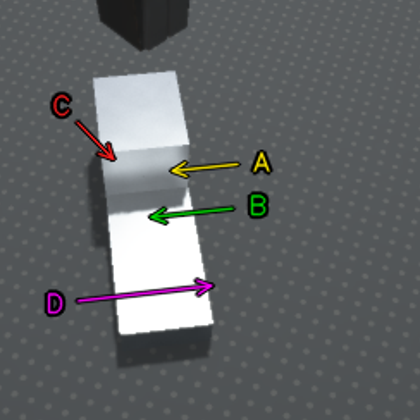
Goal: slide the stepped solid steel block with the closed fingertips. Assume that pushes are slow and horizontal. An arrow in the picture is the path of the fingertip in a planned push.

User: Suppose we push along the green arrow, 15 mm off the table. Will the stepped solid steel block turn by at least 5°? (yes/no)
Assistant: yes
